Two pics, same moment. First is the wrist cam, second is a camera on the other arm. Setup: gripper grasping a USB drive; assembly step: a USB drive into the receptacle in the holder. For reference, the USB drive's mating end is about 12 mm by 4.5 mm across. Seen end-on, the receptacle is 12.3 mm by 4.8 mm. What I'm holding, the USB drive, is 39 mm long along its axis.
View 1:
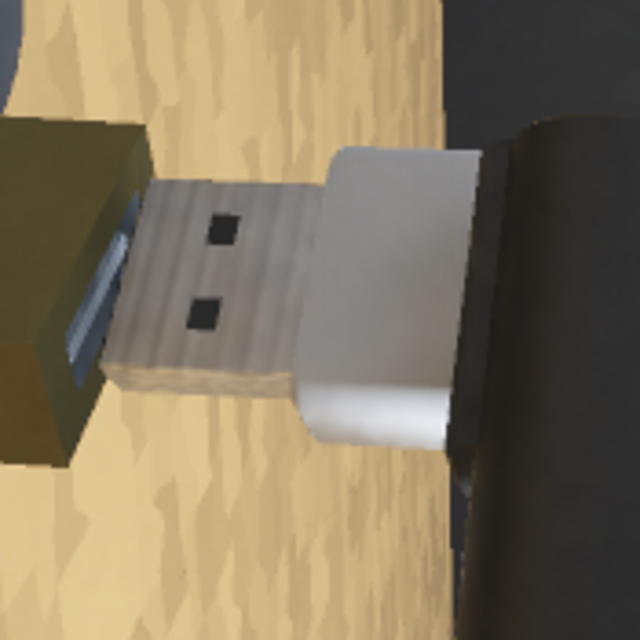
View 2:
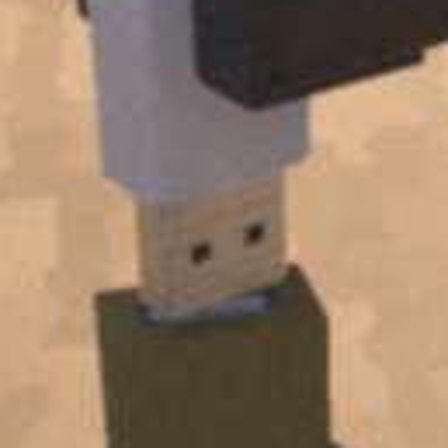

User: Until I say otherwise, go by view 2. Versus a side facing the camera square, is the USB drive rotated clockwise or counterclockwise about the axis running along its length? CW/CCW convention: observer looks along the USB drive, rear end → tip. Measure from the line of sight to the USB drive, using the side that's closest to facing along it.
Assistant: Counterclockwise

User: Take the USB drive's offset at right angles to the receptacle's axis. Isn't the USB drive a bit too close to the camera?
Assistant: Yes

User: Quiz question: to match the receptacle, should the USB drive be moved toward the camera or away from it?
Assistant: Away from it

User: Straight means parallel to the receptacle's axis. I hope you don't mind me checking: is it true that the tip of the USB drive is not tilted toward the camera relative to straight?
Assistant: Yes

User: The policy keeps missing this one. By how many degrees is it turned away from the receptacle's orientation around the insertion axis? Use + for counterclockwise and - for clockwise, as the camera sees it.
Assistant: 21°

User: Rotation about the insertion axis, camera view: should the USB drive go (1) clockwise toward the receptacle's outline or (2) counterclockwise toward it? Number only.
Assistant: 1
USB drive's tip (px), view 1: (132,281)
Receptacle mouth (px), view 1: (109,286)
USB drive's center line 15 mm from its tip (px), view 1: (372,291)
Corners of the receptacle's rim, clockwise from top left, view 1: (137,188), (148,241), (78,393), (64,337)
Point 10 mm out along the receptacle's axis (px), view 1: (266,296)
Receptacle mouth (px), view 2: (210,304)
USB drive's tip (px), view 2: (215,290)
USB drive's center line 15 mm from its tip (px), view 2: (207,134)
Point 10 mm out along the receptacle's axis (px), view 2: (205,201)
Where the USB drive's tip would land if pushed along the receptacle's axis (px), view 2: (216,308)
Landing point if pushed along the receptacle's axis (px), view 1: (105,280)
